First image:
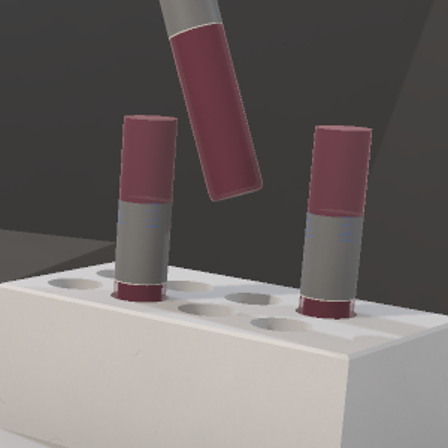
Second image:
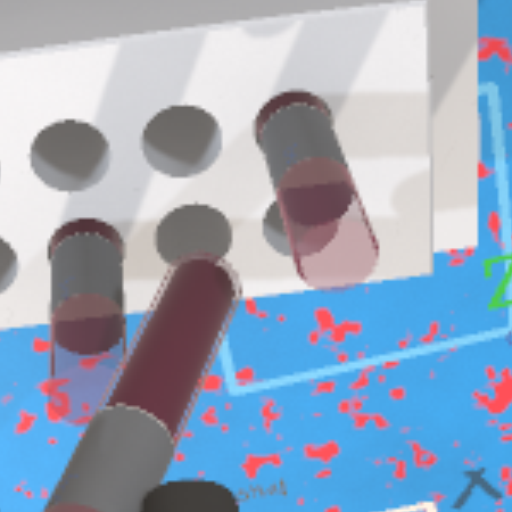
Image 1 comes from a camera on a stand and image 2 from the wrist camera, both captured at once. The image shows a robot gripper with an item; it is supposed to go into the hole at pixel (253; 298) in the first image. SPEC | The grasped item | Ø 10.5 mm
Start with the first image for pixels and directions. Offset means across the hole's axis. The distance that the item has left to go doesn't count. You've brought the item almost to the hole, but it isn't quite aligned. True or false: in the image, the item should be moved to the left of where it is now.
False
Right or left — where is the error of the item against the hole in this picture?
Left
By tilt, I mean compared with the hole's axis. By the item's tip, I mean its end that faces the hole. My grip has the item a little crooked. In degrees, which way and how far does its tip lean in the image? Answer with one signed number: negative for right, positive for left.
-18.5°
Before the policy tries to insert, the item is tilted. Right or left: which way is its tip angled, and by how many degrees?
Right, 18.5 degrees
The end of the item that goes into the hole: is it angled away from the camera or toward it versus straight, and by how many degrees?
Toward the camera, 9.8°
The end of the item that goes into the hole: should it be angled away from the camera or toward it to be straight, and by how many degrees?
Away from the camera, 9.8°
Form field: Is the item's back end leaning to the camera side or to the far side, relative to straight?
The back end leans 9.8° to the far side.
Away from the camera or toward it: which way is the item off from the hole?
toward
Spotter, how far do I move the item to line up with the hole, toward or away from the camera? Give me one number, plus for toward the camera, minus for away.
-8.9 mm
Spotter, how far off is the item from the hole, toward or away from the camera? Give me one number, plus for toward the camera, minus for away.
+8.9 mm
